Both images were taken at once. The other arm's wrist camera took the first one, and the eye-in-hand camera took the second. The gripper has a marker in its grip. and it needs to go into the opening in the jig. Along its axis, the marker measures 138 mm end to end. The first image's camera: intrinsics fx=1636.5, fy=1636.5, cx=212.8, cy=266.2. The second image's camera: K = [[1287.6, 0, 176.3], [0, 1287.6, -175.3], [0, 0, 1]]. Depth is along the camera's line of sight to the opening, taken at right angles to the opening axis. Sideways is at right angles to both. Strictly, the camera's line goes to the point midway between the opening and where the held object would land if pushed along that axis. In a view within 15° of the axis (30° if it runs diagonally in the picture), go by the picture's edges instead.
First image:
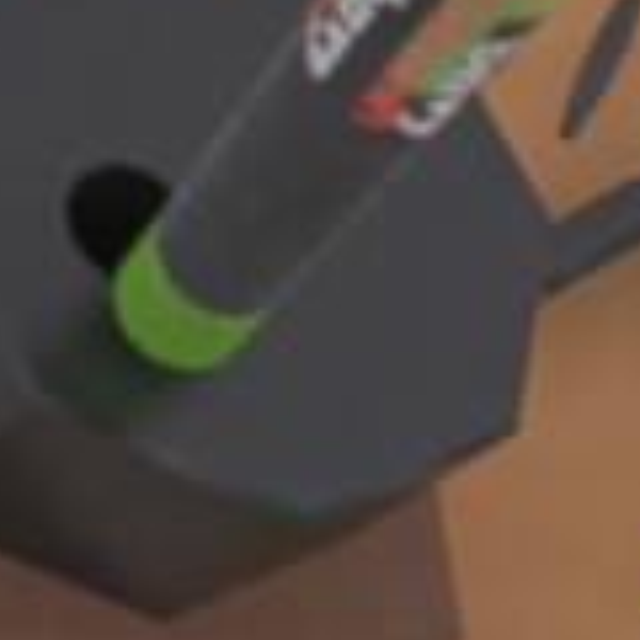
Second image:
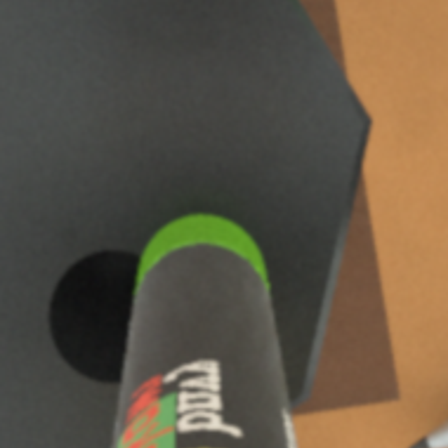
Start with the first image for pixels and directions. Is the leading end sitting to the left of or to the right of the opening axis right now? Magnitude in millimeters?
10.6 mm right
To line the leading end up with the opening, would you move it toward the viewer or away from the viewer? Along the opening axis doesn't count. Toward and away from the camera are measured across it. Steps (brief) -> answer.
The first image: leading end at [176, 309], opening at [129, 223]
The second image: leading end at [202, 276], opening at [113, 316]
Let g be the gap along the axis, d the offset away from the first image's camera, and s the offset to the right in the first image
s ≈ 10.6 mm
In the first image it looks -4.0 mm out along the axis: 0.6 g + 0.8 d - 0.04 s = -4.0
In the second image it looks 9.5 mm across the axis (right is positive): -0.94 d + 0.34 s = 9.5
Solving: g = 2.4 mm, d = -6.3 mm
So: Away
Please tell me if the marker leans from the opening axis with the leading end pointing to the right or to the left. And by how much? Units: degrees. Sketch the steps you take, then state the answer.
Leading end at [176, 309]
50 mm back along its center line: [380, 64]
If it were straight, that would be at [408, 73]
The difference has a component of 26.8 px to the left
At about 11.27 px/mm, that's 26.8 / 11.27 = 2.4 mm
Its tail end leans asin(2.4 / 50) = 3° that way, so its leading end points to the right
So: 3 degrees right
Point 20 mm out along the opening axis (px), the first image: [203, 137]
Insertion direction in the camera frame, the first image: [-0.43, 0.44, 0.79]
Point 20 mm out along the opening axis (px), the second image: [101, 365]
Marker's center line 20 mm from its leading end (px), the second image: [202, 331]
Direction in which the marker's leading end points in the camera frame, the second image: [0.02, 0.06, 1.00]
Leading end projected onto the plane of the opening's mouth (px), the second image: [201, 272]
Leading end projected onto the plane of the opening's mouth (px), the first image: [168, 317]
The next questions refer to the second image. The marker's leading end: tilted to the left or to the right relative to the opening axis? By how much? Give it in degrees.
0 degrees
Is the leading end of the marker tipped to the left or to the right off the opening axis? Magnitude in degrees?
0 degrees
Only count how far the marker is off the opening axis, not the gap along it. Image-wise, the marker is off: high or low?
High
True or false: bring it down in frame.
True
